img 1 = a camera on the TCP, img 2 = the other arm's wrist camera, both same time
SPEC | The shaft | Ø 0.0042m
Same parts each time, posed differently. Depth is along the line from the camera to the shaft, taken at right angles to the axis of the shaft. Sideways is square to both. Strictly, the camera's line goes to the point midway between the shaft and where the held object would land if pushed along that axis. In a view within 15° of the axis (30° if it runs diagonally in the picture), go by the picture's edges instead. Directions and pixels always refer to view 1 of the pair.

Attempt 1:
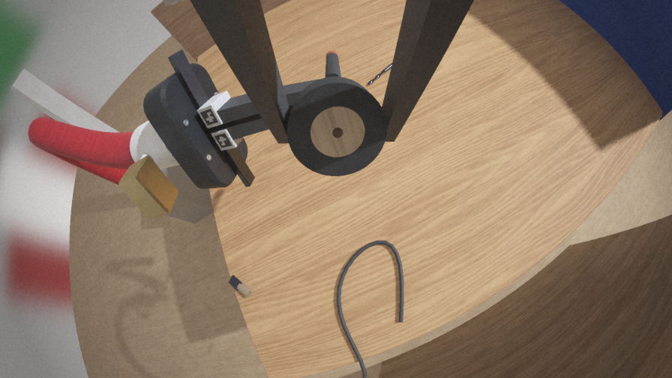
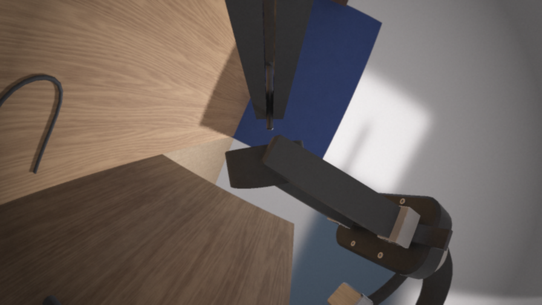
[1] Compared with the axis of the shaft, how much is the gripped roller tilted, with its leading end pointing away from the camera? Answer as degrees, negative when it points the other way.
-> +10
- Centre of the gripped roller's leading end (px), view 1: [334, 119]

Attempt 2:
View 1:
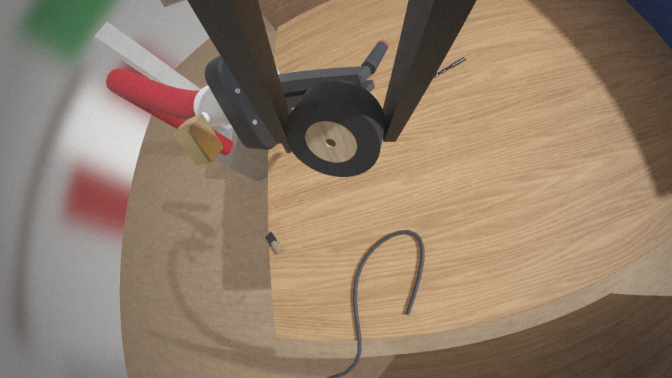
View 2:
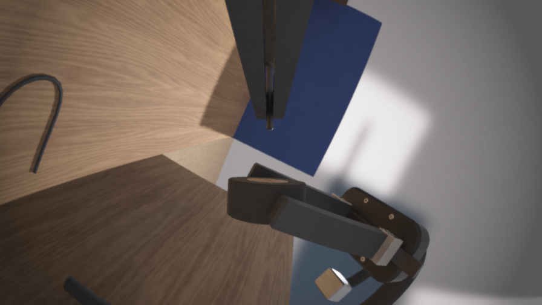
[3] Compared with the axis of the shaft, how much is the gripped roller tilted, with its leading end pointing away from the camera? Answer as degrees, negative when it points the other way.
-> -1
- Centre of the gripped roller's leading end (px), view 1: [341, 118]

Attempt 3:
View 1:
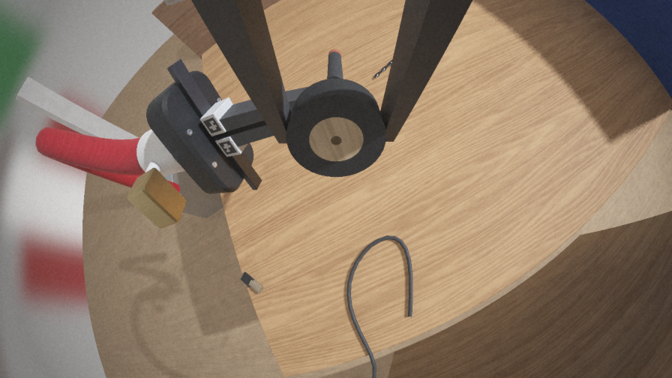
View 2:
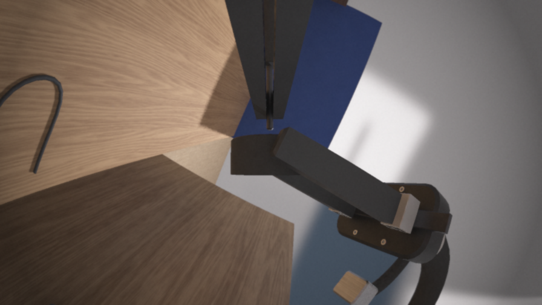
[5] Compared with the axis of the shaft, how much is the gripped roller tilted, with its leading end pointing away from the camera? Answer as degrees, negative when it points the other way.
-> 0
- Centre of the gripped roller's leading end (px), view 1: [335, 118]

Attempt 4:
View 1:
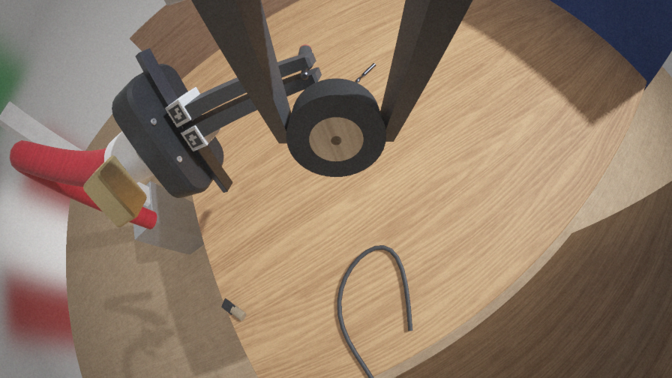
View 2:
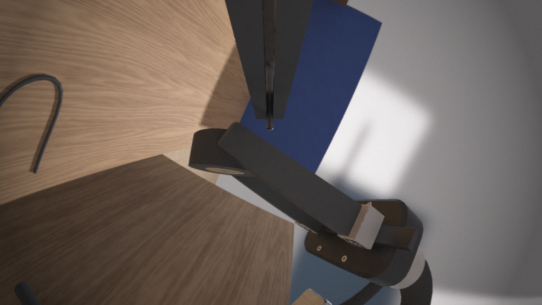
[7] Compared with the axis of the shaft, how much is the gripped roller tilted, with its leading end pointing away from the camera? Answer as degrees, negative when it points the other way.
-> -7
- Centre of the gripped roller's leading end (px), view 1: [335, 118]

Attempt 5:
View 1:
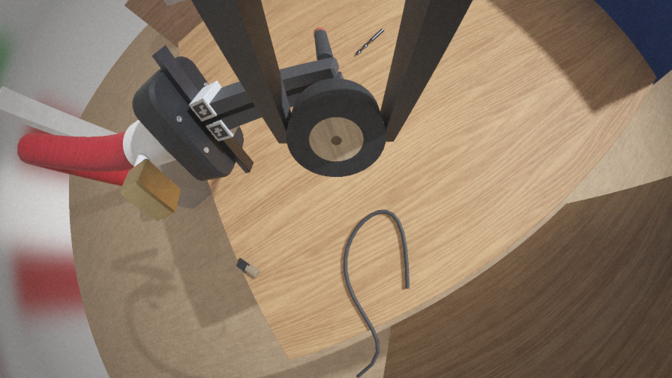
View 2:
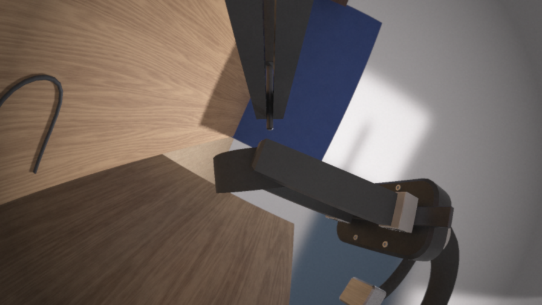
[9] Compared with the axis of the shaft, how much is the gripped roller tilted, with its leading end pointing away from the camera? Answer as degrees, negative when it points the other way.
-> +6
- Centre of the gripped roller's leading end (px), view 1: [335, 118]

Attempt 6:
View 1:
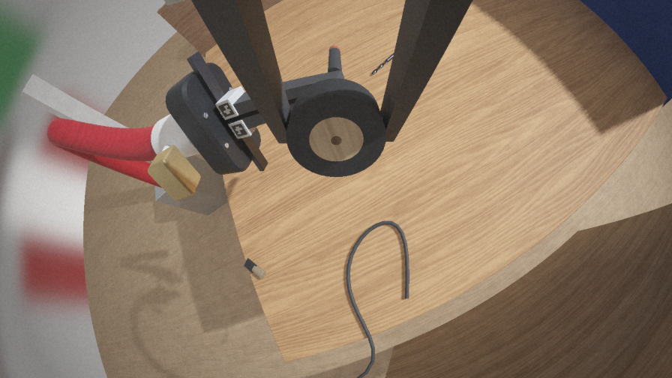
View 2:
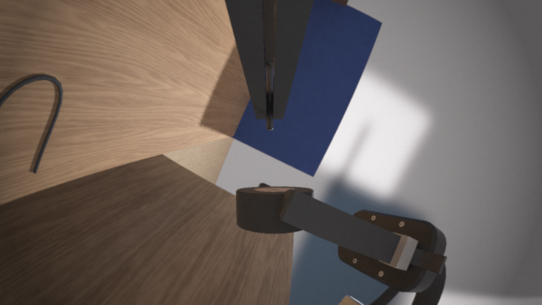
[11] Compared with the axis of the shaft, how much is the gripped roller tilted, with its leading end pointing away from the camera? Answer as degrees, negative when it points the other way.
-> 0
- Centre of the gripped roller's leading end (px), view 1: [335, 118]
